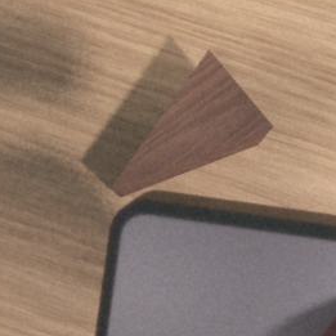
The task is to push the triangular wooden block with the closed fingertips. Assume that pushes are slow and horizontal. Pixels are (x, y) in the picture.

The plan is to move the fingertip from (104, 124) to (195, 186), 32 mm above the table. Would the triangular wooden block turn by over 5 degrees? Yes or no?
Yes
